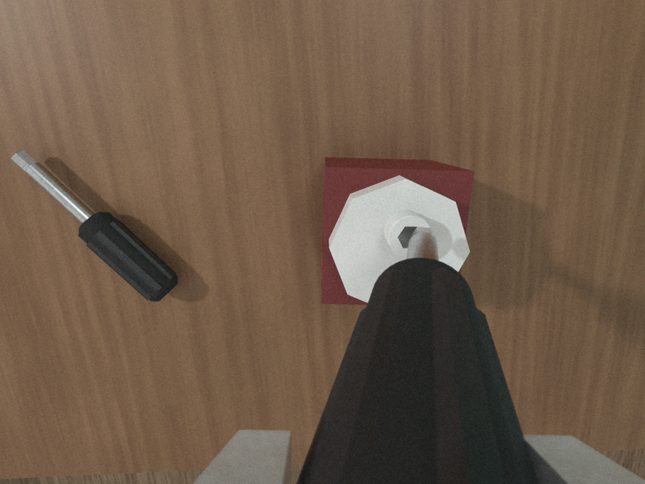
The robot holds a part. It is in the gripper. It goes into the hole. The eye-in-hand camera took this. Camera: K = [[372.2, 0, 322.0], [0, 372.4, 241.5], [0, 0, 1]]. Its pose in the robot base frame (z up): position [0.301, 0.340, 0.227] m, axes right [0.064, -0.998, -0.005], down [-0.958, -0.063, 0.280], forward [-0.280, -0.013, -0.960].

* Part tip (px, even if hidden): [423, 237]
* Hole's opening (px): [410, 237]
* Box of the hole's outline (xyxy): [398, 226, 423, 248]
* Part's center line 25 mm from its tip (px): [422, 260]
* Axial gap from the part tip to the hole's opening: 9.8 mm
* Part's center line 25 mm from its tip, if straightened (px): [445, 261]
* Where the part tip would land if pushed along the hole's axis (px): [416, 230]
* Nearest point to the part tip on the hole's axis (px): [416, 245]
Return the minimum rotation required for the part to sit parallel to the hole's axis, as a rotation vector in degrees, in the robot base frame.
[15, 1, 0]
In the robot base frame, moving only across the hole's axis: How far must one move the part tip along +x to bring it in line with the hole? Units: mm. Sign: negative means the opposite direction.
-2.8
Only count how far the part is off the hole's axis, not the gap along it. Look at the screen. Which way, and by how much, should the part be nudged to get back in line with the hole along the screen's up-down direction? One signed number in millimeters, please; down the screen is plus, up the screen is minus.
+2.7 mm
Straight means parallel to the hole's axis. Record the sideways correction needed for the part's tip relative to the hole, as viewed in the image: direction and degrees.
Left, 15°
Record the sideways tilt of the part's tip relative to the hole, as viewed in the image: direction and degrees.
Right, 15°
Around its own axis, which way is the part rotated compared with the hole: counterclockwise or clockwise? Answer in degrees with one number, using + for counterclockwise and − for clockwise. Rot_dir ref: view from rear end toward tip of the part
1
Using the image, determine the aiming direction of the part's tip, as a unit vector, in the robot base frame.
[0.02, -0.26, -0.97]
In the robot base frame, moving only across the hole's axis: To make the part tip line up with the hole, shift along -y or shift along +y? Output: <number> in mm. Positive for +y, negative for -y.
1.8
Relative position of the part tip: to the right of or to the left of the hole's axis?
Right
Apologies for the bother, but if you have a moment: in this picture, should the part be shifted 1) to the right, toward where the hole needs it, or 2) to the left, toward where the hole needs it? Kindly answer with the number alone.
2
